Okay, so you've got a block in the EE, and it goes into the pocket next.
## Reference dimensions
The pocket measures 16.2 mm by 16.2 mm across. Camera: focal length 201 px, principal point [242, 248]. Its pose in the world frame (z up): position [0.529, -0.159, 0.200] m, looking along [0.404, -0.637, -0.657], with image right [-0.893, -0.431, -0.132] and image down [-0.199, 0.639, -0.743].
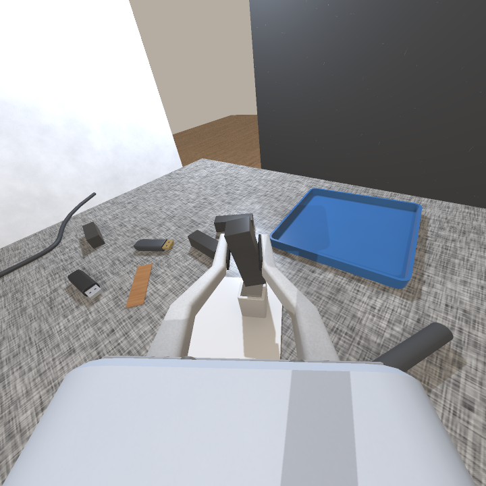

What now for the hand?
Tilt the block's upper end 8° right, pivoting on its leading end. Twist it 9° clockwise, as seen from its upper end. Shift the block 3.7 mm left and 3.4 mm towards the camera. Then slide it straight in.
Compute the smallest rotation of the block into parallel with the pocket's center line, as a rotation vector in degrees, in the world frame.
[4, -7, 0]
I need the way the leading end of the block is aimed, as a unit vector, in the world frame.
[-0.12, -0.06, -0.99]
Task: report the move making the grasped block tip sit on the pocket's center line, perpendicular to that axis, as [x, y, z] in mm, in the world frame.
[1.5, 4.8, 0.0]
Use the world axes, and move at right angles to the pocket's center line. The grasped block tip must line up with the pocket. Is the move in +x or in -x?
+x
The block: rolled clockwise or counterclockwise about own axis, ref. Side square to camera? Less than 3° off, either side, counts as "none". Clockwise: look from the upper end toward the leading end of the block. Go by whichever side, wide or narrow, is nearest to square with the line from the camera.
Clockwise
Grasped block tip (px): [255, 277]
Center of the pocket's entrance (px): [252, 287]
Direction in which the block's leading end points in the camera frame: [0.26, 0.72, 0.64]
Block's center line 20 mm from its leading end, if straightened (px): [252, 258]
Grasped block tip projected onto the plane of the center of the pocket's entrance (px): [256, 283]
